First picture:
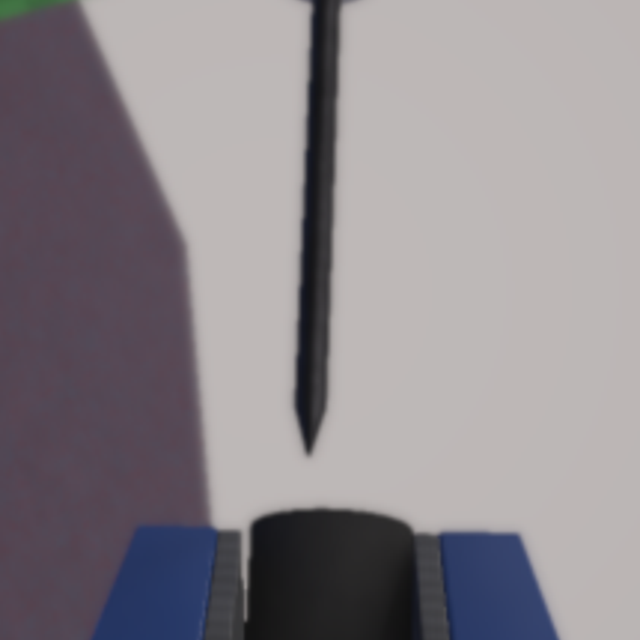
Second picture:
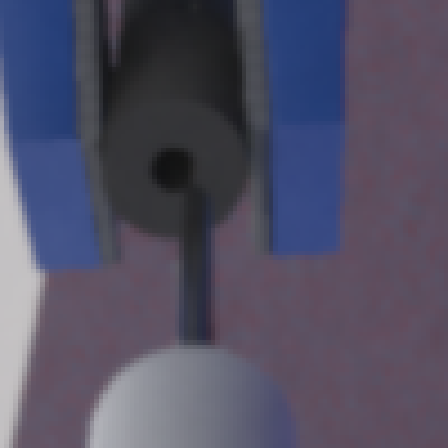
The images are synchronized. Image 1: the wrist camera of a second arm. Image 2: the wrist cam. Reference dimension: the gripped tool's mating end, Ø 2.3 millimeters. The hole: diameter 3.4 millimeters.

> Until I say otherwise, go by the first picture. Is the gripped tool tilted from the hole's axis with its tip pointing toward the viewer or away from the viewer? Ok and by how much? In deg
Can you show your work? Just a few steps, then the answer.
Tip at (308, 457)
30 mm back along its center line: (324, 60)
If it were straight, that would be at (322, 49)
The difference has a component of 10.6 px away from the viewer
At about 7.12 px/mm, that's 10.6 / 7.12 = 1.5 mm
Its rear end leans asin(1.5 / 30) = 3° that way, so its tip points toward the viewer
So: 3 deg toward
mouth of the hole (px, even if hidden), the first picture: (331, 529)
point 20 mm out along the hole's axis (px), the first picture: (339, 239)
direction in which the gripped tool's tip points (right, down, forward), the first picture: [-0.04, 0.90, -0.42]
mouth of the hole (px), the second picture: (174, 169)
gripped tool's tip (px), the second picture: (196, 186)
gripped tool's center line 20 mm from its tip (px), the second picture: (195, 301)
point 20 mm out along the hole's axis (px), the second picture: (170, 264)
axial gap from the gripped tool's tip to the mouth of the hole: 4.6 mm
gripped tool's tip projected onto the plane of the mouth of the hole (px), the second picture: (196, 166)
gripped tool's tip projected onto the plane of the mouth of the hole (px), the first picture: (306, 527)
